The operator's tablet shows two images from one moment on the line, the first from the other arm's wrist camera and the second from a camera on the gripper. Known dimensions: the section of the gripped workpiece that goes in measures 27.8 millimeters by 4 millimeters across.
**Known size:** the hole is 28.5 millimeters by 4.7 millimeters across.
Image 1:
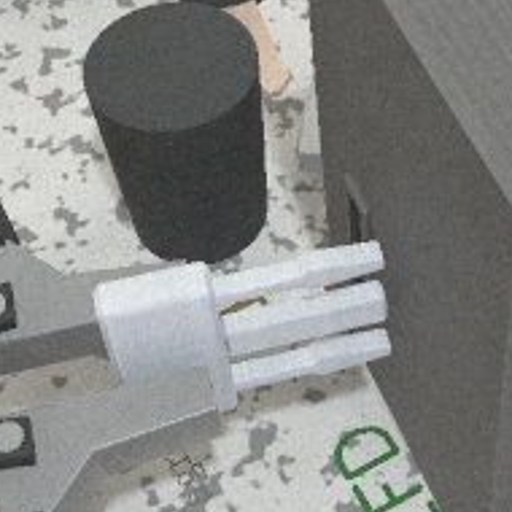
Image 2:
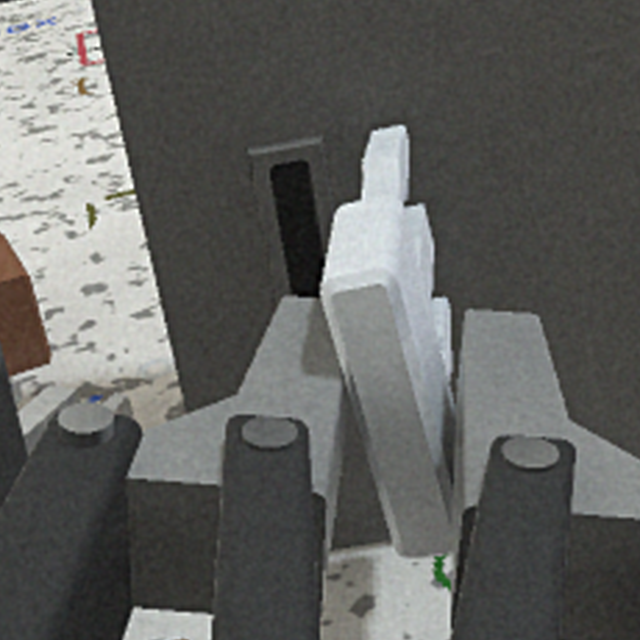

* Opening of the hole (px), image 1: (356, 251)
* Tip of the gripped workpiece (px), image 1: (384, 299)
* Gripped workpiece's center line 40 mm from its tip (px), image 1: (134, 357)
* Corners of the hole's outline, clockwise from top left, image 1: (347, 190), (359, 211), (364, 307), (354, 287)
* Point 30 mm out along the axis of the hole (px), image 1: (186, 316)
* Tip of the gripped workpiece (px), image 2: (412, 227)
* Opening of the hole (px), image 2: (307, 273)
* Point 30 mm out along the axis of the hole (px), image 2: (329, 400)
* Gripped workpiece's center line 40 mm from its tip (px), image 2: (397, 410)
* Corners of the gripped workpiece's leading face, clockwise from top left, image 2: (369, 131), (404, 124), (451, 316), (418, 322)
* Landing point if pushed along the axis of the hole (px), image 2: (411, 224)
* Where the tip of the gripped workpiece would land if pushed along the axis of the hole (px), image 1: (387, 298)
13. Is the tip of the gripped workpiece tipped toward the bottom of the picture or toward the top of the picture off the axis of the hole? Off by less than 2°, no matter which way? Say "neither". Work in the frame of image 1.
Down
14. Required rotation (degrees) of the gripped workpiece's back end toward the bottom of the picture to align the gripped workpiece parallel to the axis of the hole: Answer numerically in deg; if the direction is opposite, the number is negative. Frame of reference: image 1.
+8.2
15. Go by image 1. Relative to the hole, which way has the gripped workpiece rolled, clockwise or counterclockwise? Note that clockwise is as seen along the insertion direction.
Counterclockwise
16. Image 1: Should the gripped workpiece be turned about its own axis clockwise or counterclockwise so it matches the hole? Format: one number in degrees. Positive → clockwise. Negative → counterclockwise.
+6.1
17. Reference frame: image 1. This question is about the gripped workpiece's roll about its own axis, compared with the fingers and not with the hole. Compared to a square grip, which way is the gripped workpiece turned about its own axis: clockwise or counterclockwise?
Counterclockwise
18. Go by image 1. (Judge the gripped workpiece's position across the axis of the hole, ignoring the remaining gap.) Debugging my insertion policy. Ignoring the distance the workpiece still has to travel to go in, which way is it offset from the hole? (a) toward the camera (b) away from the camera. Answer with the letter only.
a
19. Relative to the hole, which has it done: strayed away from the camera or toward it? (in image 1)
toward
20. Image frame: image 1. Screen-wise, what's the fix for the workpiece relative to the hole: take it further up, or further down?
Take it further up on the screen.
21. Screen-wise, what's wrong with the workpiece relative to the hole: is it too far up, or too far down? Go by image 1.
It's too far down on the screen.
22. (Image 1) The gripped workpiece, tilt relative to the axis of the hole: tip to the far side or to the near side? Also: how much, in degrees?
Near side, 5.6°
